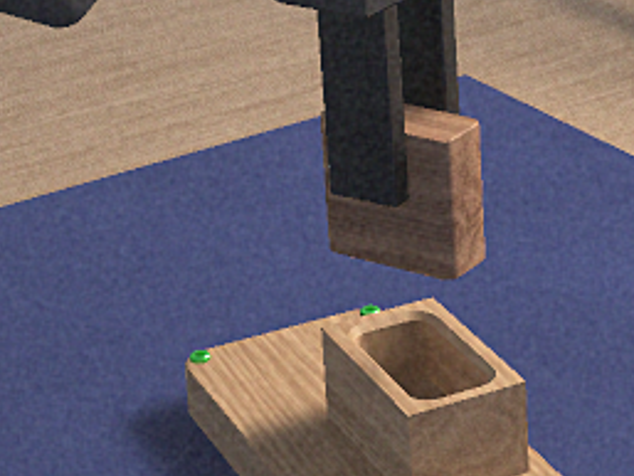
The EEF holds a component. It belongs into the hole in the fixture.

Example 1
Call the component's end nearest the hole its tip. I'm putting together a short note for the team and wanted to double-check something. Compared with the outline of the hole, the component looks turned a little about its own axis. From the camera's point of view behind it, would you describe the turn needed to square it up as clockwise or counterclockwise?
Clockwise

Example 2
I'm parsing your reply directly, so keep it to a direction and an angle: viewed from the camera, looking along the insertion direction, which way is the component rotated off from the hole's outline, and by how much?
counterclockwise 30°

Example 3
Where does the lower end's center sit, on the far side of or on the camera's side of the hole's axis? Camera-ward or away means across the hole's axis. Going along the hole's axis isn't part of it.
far side

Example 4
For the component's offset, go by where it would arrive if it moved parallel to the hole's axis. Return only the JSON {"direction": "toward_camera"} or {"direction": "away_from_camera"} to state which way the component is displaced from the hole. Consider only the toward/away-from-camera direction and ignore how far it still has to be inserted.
{"direction": "away_from_camera"}

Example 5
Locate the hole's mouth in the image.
(421, 353)

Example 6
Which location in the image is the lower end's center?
(406, 254)

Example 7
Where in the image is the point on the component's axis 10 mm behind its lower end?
(405, 219)

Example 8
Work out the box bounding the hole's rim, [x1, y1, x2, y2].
[349, 310, 495, 400]

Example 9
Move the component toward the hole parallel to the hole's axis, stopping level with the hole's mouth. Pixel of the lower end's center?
(412, 343)

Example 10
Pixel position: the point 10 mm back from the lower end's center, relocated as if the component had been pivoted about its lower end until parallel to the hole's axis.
(405, 219)
